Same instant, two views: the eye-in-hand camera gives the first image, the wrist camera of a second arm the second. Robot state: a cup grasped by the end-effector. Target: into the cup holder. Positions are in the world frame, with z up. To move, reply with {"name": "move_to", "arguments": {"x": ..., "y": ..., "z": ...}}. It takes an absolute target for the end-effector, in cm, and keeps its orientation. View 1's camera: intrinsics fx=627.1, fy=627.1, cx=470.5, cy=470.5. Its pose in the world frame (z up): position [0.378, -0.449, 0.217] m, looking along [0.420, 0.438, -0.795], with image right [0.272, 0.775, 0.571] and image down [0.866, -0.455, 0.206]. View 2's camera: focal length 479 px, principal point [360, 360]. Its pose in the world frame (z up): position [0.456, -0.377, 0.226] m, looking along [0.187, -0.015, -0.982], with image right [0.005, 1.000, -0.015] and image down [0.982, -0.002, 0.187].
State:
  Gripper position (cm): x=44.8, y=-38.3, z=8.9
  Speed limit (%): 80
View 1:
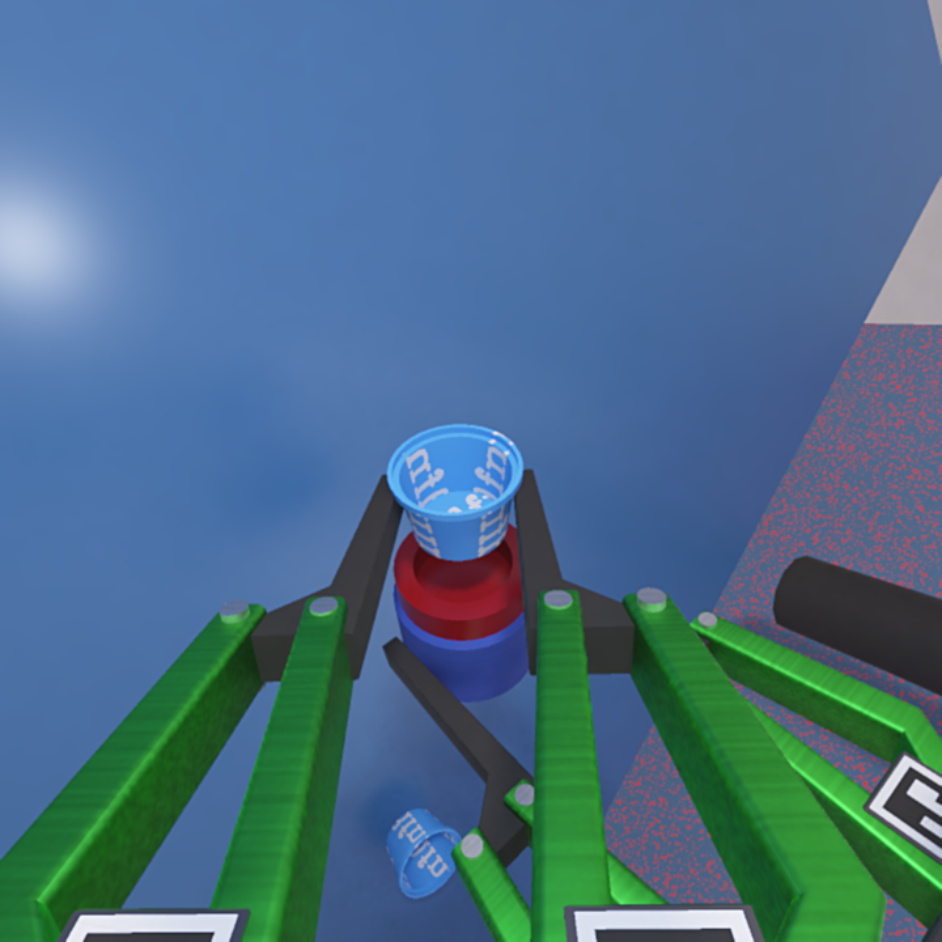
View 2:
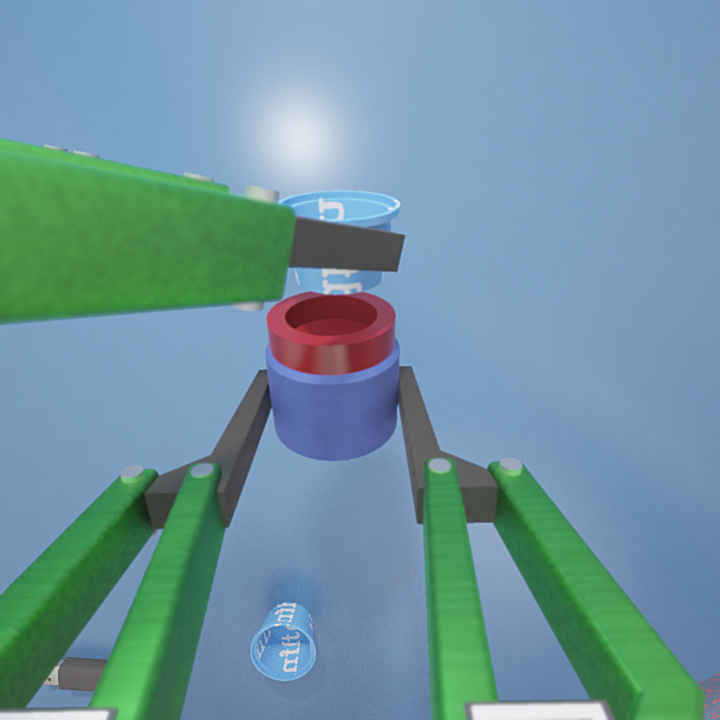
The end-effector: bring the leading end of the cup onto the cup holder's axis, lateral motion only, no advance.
{"name": "move_to", "arguments": {"x": 44.9, "y": -38.6, "z": 9.2}}
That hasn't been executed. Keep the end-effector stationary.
{"name": "move_to", "arguments": {"x": 44.8, "y": -38.3, "z": 8.9}}
